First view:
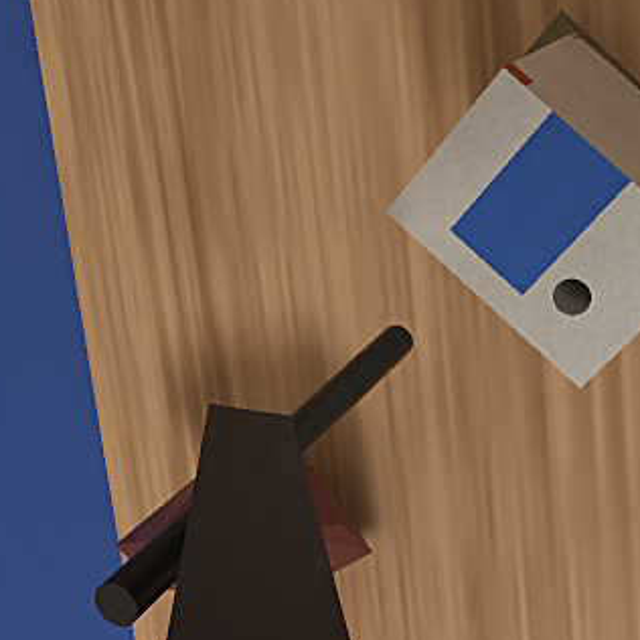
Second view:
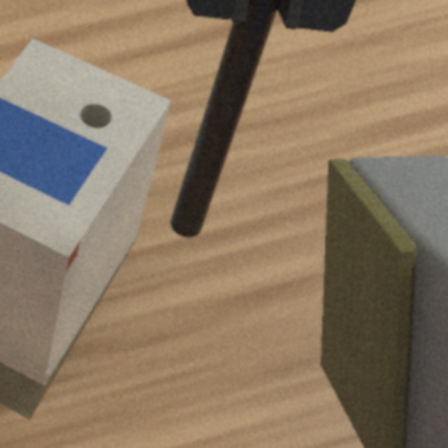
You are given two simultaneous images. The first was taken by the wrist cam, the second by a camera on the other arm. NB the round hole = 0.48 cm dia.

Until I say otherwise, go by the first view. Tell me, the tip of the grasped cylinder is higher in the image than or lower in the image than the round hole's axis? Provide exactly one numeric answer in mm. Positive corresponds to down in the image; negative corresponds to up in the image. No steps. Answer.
9.1
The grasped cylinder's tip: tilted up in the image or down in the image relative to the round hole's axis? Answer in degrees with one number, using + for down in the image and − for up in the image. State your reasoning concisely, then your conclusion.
Tip at (397, 340)
50 mm back along its center line: (224, 503)
If it were straight, that would be at (225, 495)
The difference has a component of 8.8 px down in the image
At about 8.58 px/mm, that's 8.8 / 8.58 = 1.0 mm
Its tail end leans asin(1.0 / 50) = 1° that way, so its tip points up in the image
So: -1
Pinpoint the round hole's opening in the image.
(571, 297)
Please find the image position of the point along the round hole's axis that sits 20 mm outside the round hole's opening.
(529, 348)
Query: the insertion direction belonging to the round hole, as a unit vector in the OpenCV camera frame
[0.46, -0.38, 0.80]
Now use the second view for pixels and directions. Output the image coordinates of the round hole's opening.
(95, 115)
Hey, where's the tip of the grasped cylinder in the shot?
(186, 224)
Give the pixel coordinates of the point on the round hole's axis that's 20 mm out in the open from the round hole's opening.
(113, 24)
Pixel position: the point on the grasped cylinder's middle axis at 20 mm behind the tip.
(215, 134)
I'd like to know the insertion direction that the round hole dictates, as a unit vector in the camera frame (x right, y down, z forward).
[-0.02, 0.66, 0.75]
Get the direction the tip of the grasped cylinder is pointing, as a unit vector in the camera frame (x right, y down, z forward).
[-0.04, 0.65, 0.75]
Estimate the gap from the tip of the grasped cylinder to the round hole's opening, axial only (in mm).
2.0
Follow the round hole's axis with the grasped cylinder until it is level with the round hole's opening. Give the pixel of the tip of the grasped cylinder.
(183, 232)
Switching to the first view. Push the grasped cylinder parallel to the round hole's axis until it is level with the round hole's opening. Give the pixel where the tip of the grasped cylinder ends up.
(402, 336)
